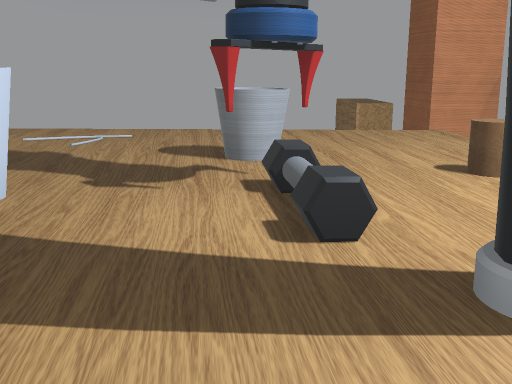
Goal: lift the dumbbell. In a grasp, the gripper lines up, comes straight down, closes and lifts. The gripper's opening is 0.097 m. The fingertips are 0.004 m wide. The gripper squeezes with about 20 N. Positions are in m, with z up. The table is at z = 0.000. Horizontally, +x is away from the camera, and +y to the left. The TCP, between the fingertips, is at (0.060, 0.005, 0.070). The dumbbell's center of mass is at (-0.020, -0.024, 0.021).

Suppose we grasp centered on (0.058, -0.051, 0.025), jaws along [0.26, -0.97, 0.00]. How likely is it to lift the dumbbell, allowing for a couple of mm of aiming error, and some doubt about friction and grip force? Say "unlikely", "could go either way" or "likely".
unlikely
